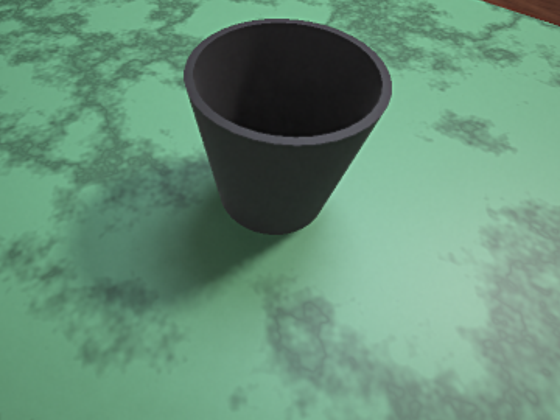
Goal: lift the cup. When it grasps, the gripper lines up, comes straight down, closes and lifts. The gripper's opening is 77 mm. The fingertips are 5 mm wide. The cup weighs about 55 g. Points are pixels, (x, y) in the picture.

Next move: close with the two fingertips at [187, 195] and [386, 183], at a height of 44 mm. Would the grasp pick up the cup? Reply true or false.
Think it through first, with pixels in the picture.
Way in: clear.
The fingers overlap it by 30 mm from their tips.
They meet a corner or a slope.
That's too steep for friction to hold.
Answer: false
